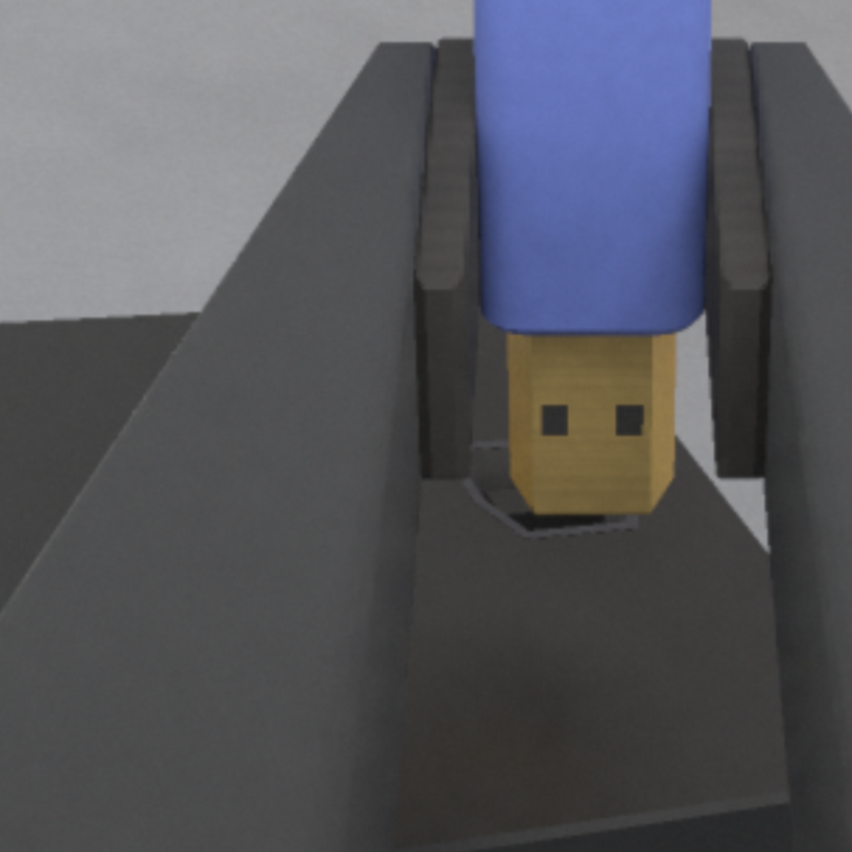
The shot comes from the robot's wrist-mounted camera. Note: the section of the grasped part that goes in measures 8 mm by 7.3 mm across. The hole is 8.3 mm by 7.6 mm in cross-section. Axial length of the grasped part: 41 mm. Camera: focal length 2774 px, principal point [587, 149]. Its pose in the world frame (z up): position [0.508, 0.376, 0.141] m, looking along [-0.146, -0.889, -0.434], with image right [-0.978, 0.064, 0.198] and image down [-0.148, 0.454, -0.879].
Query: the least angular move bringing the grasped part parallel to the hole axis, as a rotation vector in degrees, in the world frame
[3, -12, 0]

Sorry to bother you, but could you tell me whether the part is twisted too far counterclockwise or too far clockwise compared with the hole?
Clockwise

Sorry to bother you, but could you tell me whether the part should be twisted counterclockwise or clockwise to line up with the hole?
Counterclockwise

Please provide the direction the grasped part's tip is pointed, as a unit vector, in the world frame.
[-0.20, -0.05, -0.98]

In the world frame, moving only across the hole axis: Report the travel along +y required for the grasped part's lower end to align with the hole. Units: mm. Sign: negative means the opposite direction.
-10.7

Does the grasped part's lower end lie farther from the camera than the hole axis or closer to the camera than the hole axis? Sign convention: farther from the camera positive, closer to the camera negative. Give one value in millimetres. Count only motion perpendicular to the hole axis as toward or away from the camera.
-10.5

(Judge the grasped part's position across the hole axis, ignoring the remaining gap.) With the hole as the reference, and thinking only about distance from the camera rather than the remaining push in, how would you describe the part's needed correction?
Further from the camera

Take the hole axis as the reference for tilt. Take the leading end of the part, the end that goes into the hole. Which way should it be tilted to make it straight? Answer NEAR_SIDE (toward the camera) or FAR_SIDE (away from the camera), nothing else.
NEAR_SIDE

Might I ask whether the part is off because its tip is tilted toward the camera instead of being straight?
No

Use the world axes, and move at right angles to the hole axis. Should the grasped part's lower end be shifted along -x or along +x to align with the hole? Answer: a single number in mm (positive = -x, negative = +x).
0.0

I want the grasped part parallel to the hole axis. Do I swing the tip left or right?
Left

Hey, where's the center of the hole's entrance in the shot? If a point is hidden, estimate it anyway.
[549, 485]

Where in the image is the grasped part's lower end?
[591, 471]

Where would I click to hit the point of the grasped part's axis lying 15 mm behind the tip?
[592, 210]

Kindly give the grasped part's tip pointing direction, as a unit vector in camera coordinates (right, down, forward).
[0.00, 0.87, 0.50]

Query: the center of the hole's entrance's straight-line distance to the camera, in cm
15.0 cm

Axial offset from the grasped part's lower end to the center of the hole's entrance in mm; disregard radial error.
8.1 mm

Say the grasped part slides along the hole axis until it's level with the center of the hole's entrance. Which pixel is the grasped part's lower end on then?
[560, 604]

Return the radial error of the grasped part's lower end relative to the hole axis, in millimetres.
10.7
